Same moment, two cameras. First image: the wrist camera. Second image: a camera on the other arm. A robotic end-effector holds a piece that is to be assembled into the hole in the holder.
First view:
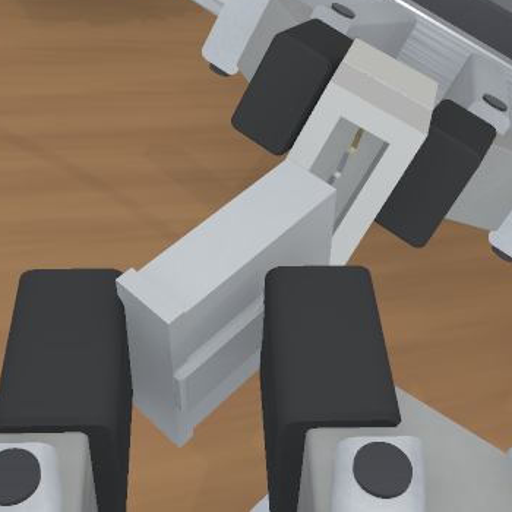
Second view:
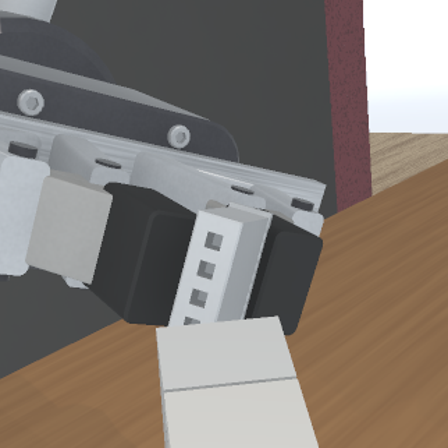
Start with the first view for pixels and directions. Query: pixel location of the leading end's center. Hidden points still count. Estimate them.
[309, 235]

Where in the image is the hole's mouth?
[328, 191]

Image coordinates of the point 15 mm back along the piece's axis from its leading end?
[214, 314]

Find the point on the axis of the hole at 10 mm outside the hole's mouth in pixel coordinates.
[315, 221]

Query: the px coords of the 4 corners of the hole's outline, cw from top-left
[340, 115], [390, 143], [316, 261], [271, 235]

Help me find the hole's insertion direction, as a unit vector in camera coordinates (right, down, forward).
[0.27, -0.30, 0.91]

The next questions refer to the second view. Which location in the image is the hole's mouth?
[219, 408]

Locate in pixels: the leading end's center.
[202, 284]

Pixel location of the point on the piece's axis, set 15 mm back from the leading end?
[224, 274]

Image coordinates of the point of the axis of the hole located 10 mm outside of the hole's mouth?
[209, 357]

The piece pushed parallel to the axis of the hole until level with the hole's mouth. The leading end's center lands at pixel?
[222, 385]

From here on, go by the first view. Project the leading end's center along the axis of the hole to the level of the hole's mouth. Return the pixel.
[338, 166]

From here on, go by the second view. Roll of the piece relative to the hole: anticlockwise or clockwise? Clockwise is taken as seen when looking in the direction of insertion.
anticlockwise

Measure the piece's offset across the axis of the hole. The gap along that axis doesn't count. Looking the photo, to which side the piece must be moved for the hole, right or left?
Left

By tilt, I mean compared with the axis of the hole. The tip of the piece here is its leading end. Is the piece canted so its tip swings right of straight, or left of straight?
Left

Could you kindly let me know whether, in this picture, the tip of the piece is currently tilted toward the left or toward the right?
The tip is tilted toward the left.

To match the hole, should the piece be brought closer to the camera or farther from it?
Farther

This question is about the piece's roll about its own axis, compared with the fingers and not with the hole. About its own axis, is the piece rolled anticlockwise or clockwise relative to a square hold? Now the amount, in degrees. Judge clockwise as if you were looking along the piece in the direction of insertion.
anticlockwise, 2°

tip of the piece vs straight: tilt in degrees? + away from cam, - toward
-32°

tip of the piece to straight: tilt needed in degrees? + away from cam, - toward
+32°

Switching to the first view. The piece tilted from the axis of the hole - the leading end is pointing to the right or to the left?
right

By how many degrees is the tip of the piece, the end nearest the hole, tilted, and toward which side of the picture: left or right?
22° to the right
